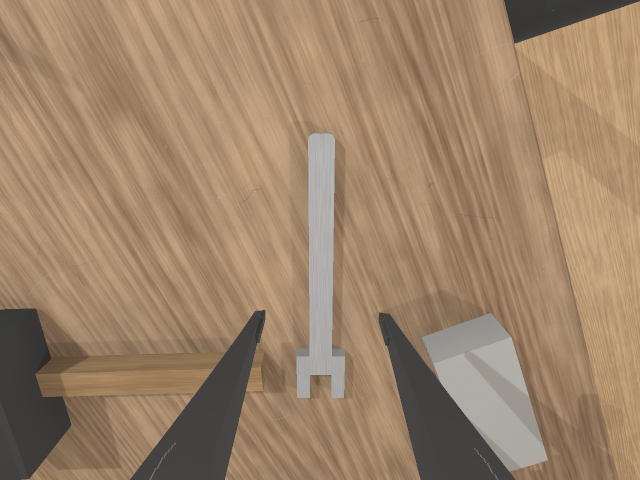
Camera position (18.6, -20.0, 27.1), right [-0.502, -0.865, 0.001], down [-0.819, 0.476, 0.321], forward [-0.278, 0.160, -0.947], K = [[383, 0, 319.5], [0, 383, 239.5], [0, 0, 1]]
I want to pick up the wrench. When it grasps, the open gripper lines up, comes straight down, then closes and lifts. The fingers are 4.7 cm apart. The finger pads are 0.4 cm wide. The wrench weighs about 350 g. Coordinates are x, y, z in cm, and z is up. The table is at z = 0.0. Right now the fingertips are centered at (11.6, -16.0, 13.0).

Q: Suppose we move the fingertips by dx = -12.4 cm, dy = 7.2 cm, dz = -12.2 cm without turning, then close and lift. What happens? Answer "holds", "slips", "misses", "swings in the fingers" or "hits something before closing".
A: swings in the fingers

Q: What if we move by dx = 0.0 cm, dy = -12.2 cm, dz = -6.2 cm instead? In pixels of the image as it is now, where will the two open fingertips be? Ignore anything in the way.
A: (479, 149) and (569, 151)

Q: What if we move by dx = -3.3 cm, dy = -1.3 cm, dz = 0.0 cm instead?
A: (332, 358) and (440, 360)

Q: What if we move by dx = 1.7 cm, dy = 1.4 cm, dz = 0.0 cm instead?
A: (214, 296) and (329, 299)

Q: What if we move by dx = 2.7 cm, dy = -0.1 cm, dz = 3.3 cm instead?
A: (208, 299) and (358, 302)
